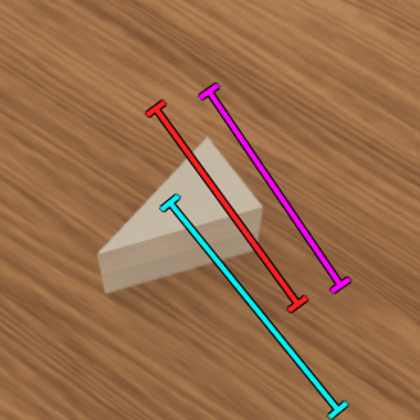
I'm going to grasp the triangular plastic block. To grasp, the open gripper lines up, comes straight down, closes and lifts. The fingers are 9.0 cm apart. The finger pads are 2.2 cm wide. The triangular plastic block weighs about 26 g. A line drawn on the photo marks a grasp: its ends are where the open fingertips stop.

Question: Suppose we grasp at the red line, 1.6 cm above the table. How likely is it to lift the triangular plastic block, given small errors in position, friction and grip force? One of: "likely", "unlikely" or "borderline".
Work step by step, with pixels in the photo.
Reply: Open fingertips: [155, 108] and [297, 304]
Way in: clear.
The fingers overlap it by 1.8 cm from their tips.
Width at the pads: 3.1 cm
Once gripped, the pads press on it head-on.
Weight: about 26 g
Center of mass: [189, 221], 1.3 cm horizontally from the middle of where it's gripped
The pads can hold that.
Answer: likely
